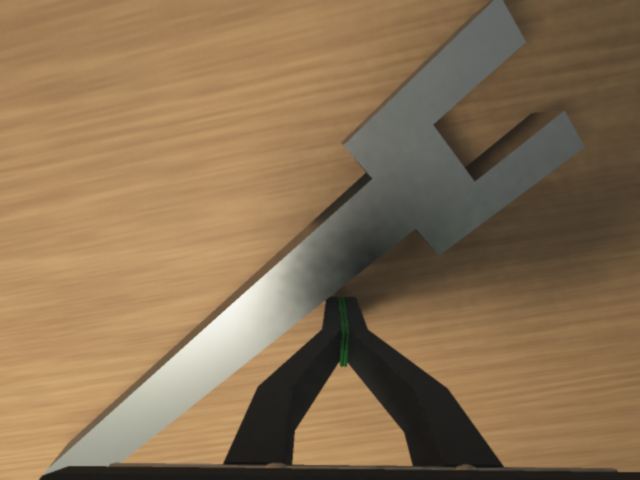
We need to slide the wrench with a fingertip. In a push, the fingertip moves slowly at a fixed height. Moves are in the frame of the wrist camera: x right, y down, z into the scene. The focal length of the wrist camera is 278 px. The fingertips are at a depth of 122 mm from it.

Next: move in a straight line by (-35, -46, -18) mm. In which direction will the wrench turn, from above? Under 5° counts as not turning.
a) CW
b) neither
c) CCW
c
